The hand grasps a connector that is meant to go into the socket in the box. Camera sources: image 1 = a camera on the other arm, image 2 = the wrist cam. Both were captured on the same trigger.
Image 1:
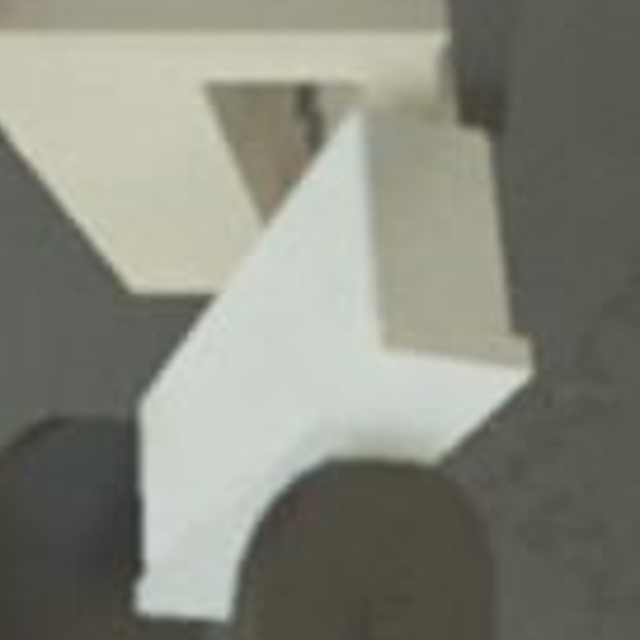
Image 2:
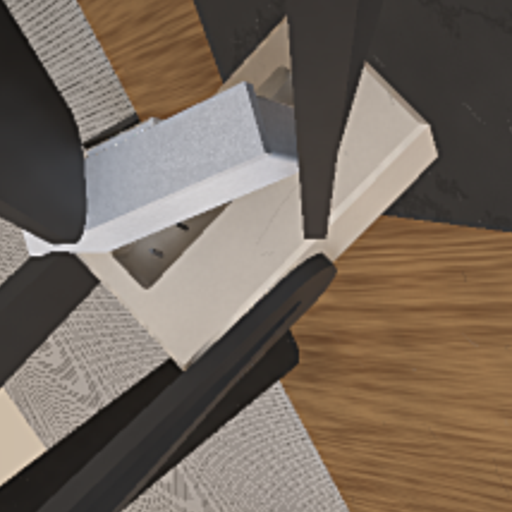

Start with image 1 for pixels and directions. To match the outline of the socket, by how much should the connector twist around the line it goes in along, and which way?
Anticlockwise, 29°.

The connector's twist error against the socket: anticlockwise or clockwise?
The twist error is clockwise.

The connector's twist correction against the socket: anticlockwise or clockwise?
The twist correction is anticlockwise.

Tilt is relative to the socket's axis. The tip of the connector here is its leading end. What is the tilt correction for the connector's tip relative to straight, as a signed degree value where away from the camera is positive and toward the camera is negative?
-16°

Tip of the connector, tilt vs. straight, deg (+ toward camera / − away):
-16°

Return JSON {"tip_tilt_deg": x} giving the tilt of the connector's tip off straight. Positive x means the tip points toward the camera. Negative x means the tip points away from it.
{"tip_tilt_deg": -16}

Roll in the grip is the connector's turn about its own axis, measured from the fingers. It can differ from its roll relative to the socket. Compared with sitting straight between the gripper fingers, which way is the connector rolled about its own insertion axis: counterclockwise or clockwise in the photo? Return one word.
counterclockwise

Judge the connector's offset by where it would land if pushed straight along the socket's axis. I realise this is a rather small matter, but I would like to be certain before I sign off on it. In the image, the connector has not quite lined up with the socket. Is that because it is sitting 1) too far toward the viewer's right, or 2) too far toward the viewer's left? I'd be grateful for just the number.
2

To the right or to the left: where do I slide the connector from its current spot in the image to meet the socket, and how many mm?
To the right, 1.3 mm

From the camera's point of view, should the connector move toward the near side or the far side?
Toward the far side.

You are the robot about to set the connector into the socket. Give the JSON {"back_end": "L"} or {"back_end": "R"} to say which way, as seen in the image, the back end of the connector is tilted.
{"back_end": "R"}

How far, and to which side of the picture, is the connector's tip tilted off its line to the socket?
4° to the left

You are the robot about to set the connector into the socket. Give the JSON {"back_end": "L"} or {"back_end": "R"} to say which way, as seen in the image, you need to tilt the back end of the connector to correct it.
{"back_end": "L"}
